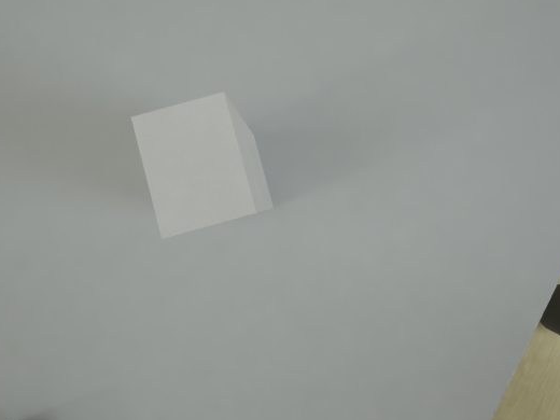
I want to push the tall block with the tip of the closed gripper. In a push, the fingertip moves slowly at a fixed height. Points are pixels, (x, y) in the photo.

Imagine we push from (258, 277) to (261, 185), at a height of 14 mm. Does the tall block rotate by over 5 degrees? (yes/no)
yes
